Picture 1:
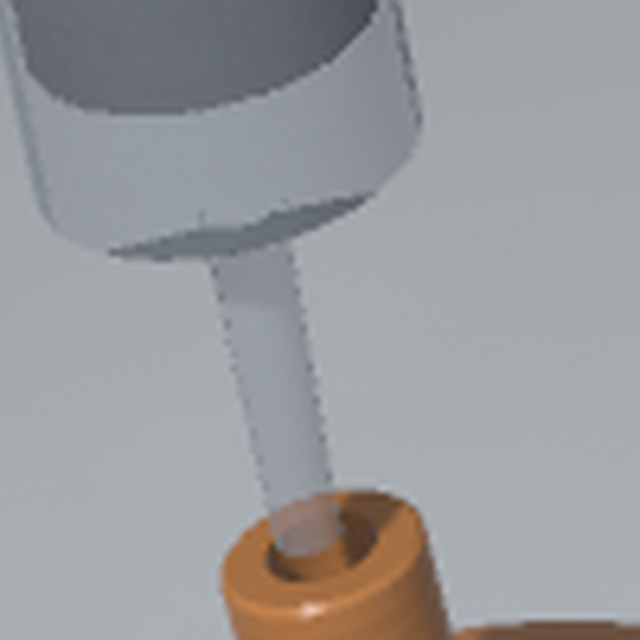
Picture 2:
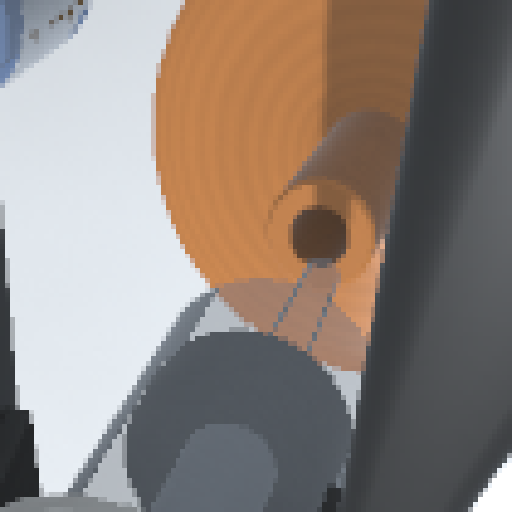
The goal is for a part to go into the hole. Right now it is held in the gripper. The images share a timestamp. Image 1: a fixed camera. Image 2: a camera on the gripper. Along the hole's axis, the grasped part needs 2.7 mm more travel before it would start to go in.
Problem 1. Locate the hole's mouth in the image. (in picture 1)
(321, 547)
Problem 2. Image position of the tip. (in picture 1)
(308, 535)
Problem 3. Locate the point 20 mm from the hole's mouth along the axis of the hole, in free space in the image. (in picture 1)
(235, 223)
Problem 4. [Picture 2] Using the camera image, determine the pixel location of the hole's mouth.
(319, 236)
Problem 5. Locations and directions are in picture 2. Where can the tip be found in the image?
(322, 275)
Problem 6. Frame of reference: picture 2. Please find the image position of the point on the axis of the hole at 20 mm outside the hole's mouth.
(259, 323)
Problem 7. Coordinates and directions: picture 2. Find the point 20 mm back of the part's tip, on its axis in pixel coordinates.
(276, 369)
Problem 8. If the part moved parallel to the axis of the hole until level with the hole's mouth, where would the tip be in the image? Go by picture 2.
(329, 264)
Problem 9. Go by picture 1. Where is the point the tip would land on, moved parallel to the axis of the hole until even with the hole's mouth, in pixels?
(320, 578)
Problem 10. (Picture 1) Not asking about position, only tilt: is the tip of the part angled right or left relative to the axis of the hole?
left
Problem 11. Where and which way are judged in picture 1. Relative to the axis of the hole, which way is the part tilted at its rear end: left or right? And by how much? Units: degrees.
right, 3°
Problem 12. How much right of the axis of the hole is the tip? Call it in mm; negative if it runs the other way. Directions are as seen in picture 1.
-0.5
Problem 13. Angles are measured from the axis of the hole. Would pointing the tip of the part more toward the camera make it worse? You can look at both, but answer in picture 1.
No
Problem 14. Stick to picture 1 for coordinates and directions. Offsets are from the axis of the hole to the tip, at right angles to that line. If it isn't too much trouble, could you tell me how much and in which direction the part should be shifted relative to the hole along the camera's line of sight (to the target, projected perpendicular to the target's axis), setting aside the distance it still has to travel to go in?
2.8 mm away from the camera
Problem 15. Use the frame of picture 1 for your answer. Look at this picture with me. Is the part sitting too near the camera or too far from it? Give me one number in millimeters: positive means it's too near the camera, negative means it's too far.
+2.8 mm
